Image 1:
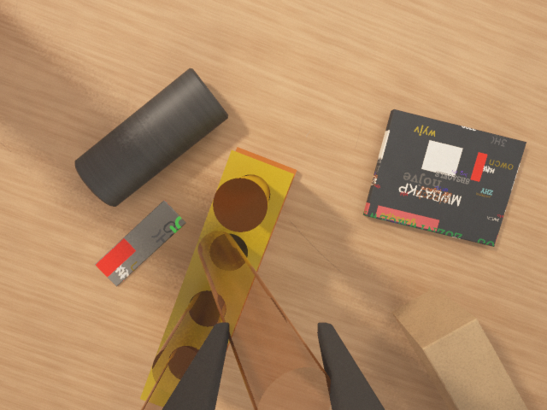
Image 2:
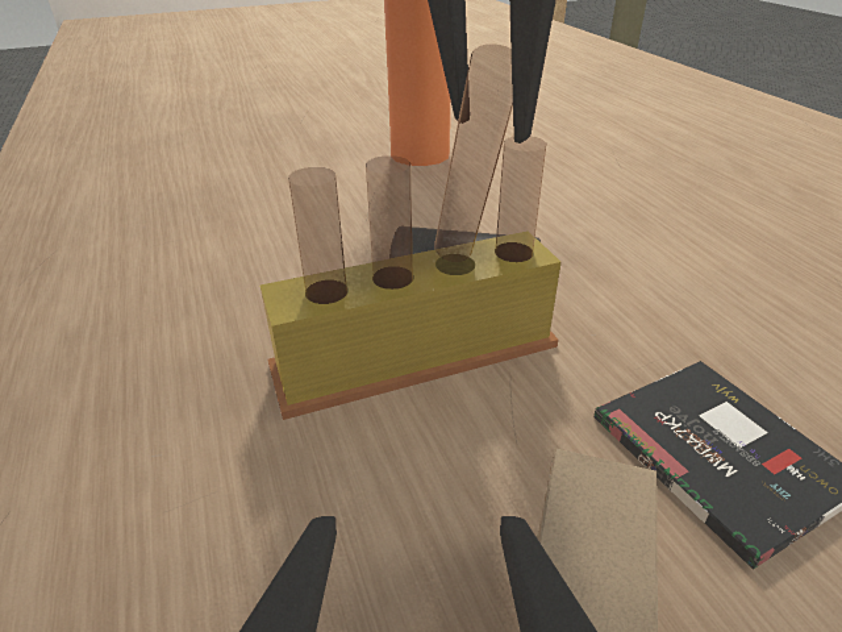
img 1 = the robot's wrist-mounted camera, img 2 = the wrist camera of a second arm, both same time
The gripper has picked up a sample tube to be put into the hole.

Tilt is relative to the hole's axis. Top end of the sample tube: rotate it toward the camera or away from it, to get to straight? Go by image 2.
Away
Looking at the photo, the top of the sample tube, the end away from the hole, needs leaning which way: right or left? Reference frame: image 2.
left
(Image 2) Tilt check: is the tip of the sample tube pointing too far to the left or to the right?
left
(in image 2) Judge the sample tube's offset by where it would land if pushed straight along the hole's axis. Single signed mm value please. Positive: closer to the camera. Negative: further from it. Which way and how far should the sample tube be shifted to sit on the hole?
5.3
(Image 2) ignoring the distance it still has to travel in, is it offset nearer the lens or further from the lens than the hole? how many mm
further from the lens, 5.3 mm
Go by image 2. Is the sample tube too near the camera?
No
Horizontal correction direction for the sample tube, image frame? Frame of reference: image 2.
right
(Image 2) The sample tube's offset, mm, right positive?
-1.1 mm
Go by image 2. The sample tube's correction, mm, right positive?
1.1 mm
